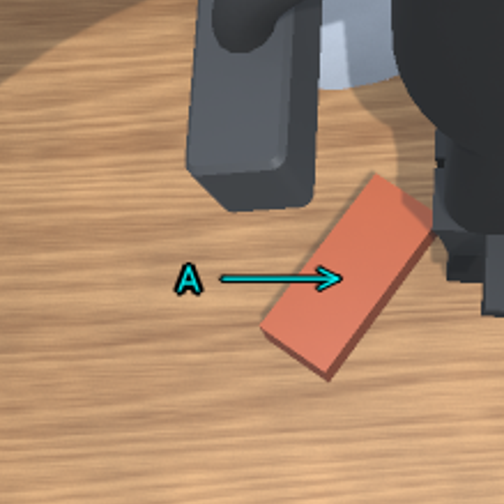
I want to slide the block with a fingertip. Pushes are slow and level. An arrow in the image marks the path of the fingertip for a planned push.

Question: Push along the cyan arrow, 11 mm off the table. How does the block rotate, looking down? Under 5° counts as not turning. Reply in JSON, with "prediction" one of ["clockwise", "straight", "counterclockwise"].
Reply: {"prediction": "counterclockwise"}
